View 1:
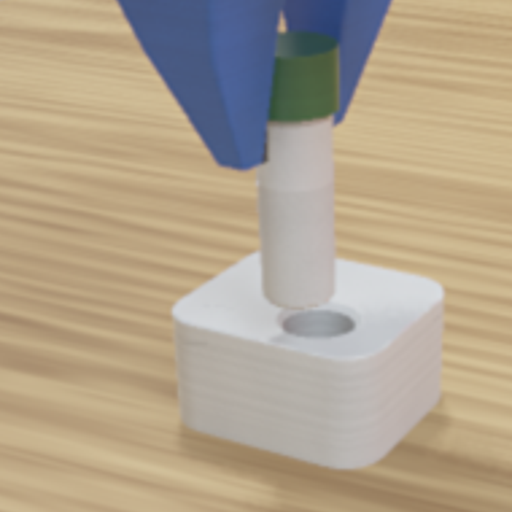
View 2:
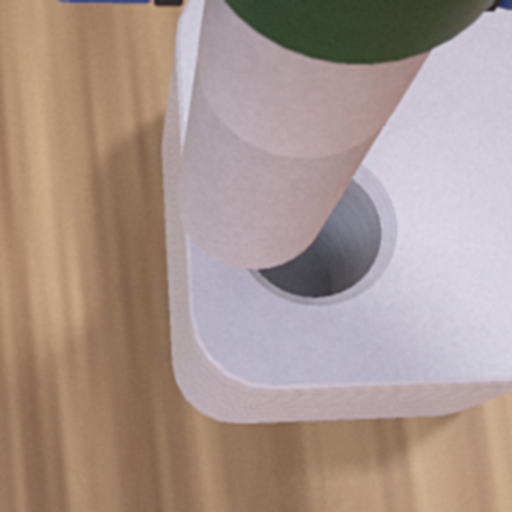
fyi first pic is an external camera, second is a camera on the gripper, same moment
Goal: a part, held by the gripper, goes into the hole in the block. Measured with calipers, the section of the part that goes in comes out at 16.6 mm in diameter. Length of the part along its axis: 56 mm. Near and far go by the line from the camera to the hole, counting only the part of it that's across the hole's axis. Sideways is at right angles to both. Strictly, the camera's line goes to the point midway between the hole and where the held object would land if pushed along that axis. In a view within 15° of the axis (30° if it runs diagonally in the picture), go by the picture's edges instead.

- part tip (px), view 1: [299, 295]
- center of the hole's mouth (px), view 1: [318, 319]
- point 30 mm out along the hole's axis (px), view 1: [316, 197]
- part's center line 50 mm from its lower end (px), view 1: [291, 74]
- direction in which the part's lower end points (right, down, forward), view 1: [-0.01, 0.85, 0.52]
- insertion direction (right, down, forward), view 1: [-0.02, 0.86, 0.51]
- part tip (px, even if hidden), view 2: [250, 200]
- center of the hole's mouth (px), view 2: [315, 226]
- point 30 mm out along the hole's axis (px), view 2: [397, 99]
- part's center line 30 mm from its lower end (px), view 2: [309, 40]
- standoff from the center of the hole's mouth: 10 mm
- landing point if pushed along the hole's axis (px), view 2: [236, 233]
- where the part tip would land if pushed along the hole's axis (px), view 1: [300, 335]

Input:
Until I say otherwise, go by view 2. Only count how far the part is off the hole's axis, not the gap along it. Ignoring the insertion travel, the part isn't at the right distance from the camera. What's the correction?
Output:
Move it farther from the camera.
